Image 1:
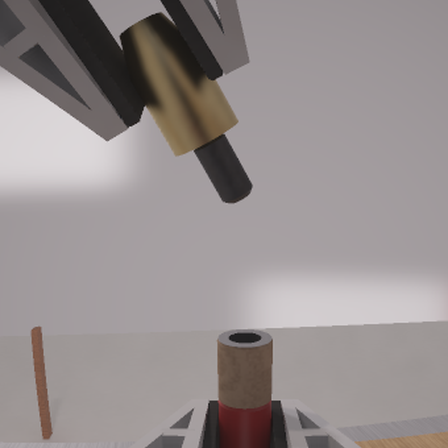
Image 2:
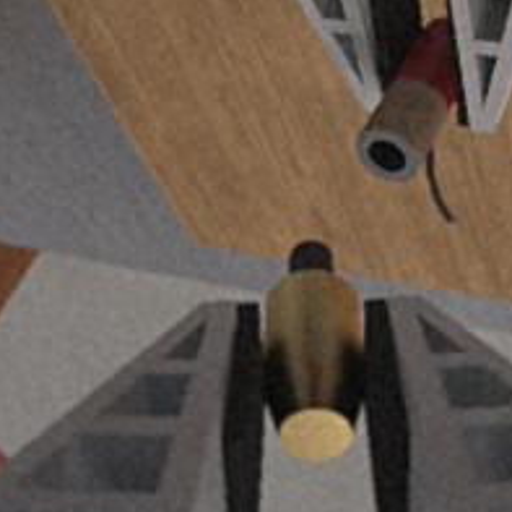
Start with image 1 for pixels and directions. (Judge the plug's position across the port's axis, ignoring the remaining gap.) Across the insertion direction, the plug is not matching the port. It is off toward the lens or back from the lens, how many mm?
Toward the lens, 6 mm.
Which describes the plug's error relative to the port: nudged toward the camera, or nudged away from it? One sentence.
It's nudged toward the camera.
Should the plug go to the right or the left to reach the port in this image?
The right
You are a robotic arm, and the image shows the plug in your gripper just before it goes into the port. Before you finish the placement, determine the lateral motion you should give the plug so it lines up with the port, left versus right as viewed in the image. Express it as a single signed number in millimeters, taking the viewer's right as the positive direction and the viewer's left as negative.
+1 mm
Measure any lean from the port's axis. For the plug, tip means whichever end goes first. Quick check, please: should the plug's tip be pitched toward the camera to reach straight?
Yes
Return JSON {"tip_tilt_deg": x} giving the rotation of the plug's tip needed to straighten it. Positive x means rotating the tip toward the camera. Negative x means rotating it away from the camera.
{"tip_tilt_deg": 13.6}
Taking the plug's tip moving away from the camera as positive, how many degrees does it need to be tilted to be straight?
-13.6°
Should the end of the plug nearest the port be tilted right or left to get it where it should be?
left
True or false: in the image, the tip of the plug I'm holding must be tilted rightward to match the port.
False
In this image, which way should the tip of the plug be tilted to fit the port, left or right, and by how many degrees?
Left, 27.6 degrees
